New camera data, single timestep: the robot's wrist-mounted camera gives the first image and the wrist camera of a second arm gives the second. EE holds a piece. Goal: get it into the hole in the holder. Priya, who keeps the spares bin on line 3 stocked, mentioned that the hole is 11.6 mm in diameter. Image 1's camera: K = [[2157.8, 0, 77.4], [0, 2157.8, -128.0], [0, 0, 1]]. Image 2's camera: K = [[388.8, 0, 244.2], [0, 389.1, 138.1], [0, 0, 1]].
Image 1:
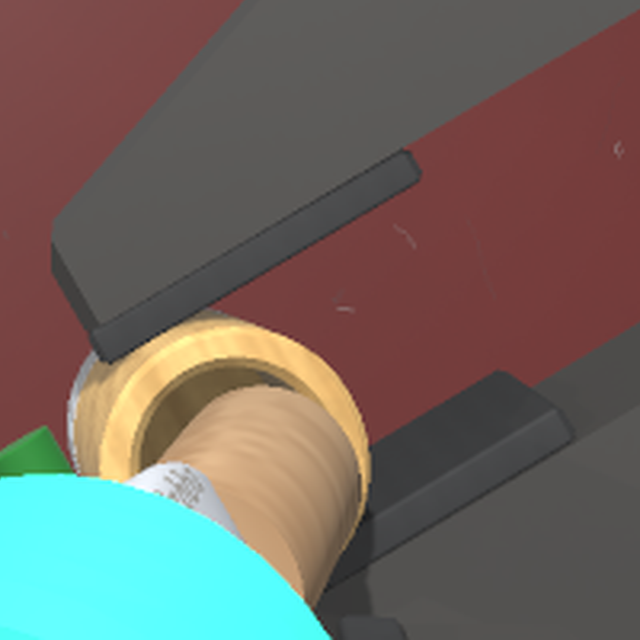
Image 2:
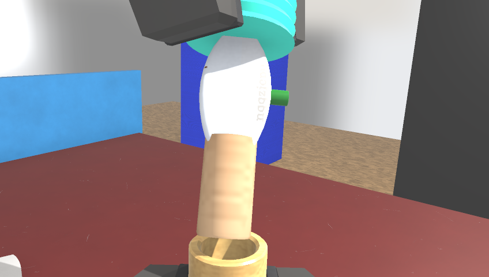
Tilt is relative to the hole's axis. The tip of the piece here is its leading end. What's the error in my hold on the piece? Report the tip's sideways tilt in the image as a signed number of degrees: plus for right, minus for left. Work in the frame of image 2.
-3°
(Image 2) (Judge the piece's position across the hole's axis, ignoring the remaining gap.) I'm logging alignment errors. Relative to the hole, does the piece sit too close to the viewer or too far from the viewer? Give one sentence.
It sits too close to the viewer.
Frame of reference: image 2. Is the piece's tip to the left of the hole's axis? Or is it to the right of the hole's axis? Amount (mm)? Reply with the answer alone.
1 mm left
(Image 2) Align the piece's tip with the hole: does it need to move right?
Yes
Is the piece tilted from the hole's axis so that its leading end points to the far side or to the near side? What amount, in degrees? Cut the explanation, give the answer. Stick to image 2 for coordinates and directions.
23 deg to the near side
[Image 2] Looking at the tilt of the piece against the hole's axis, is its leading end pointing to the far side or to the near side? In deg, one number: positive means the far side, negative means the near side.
-23
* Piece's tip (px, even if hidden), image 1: [269, 477]
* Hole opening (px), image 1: [236, 466]
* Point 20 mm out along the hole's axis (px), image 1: [301, 519]
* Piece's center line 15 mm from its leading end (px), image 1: [215, 560]
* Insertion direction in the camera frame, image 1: [-0.09, 0.14, 0.99]
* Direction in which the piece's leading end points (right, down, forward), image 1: [0.27, -0.02, 0.96]
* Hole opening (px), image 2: [228, 243]
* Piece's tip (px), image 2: [223, 236]
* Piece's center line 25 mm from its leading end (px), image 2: [233, 116]
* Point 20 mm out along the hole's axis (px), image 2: [231, 149]
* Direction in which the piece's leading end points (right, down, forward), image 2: [-0.07, 0.98, -0.18]
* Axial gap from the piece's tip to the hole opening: 2 mm
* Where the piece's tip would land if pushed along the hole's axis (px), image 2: [223, 246]
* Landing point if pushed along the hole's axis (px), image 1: [262, 472]
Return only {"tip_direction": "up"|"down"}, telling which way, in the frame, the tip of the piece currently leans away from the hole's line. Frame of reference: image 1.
{"tip_direction": "up"}
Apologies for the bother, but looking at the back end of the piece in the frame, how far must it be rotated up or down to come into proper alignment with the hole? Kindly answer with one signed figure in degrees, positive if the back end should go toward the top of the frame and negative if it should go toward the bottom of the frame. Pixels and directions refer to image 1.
+9°
